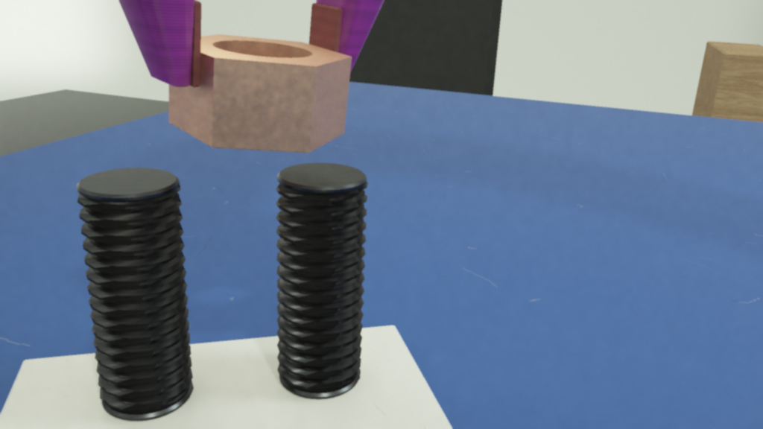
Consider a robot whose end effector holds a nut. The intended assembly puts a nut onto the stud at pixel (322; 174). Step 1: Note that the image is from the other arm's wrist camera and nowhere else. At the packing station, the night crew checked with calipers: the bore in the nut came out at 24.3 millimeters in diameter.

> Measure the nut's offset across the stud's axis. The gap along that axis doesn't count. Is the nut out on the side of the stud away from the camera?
Yes
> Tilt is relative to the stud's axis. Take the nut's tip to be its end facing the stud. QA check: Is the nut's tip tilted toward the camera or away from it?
The tip is tilted 2° away from the camera.
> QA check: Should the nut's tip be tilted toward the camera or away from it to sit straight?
The tip should be tilted 2° toward the camera.
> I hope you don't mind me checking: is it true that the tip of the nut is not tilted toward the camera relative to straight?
Yes
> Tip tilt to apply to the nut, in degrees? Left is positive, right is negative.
-4°
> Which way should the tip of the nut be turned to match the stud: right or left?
Right
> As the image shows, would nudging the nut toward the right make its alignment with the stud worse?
No
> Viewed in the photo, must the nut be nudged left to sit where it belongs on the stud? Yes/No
No
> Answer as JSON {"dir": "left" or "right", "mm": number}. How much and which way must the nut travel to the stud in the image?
{"dir": "right", "mm": 16.1}
